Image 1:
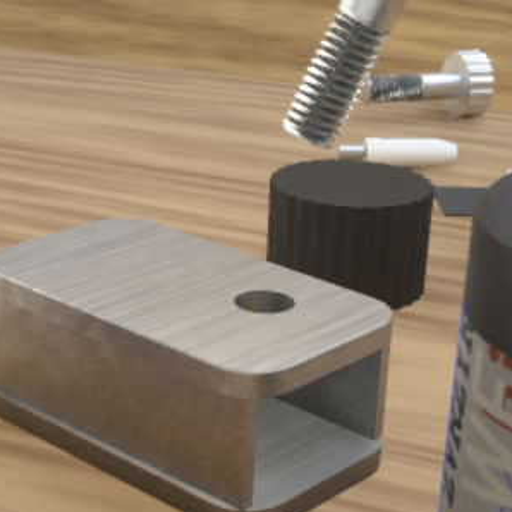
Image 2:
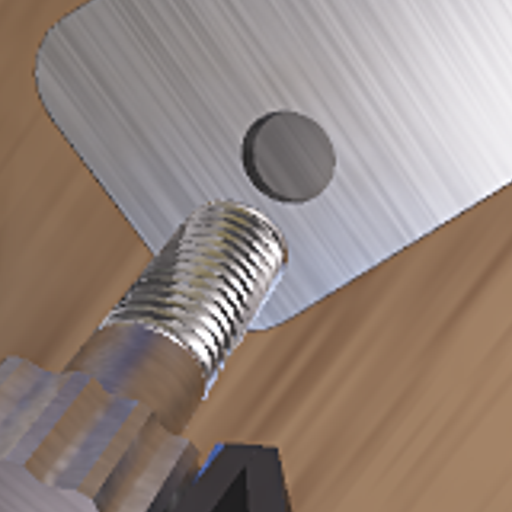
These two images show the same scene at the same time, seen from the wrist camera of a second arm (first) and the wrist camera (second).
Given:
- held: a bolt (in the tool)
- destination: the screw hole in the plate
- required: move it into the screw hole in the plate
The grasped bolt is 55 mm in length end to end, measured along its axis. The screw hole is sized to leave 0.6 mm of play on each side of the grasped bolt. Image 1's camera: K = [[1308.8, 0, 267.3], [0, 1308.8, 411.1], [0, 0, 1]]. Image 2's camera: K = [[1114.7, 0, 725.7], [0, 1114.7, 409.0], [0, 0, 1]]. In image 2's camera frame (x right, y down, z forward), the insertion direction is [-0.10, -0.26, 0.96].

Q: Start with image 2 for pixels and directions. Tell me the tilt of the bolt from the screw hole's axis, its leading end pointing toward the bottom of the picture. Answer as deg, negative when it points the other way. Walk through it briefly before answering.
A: Leading end at [238, 243]
30 mm back along its center line: [127, 397]
If it were straight, that would be at [133, 280]
The difference has a component of 114.9 px toward the bottom of the picture
At about 10.96 px/mm, that's 114.9 / 10.96 = 10.5 mm
Its tail end leans asin(10.5 / 30) = 20° that way, so its leading end points toward the top of the picture
Answer: -20

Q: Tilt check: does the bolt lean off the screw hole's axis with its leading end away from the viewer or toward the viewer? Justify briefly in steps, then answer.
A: Leading end at [238, 243]
30 mm back along its center line: [127, 397]
If it were straight, that would be at [133, 280]
The difference has a component of 60.8 px away from the viewer
At about 10.9 px/mm, that's 60.8 / 10.9 = 5.6 mm
Its tail end leans asin(5.6 / 30) = 11° that way, so its leading end points toward the viewer
Answer: toward

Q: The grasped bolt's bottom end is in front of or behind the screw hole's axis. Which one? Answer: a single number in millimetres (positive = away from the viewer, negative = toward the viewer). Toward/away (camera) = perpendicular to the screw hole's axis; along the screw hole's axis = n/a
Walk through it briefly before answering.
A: Image 2: leading end at [238, 243], screw hole at [288, 157]
Image 1: leading end at [306, 136], screw hole at [264, 301]
Let g be the gap along the axis, d the offset away from image 2's camera, and s the offset downward in image 2
s ≈ 8.8 mm
In image 2 it looks 7.6 mm out along the axis: 0.26 g + 0.96 d - 0.09 s = 7.6
In image 1 it looks 34.1 mm out along the axis: 0.93 g - 0.32 d + 0.2 s = 34.1
Solving: g = 34.6 mm, d = -0.6 mm
Answer: -0.6
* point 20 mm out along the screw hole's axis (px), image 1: [268, 211]
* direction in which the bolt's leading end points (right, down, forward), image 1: [-0.43, 0.82, 0.38]
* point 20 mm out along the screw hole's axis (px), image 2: [245, 163]
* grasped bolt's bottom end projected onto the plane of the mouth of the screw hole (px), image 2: [313, 216]
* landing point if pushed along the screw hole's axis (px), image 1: [297, 294]

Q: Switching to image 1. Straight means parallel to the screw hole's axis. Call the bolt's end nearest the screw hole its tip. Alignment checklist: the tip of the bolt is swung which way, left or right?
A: left

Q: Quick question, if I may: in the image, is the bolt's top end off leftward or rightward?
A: It is off 23° rightward.
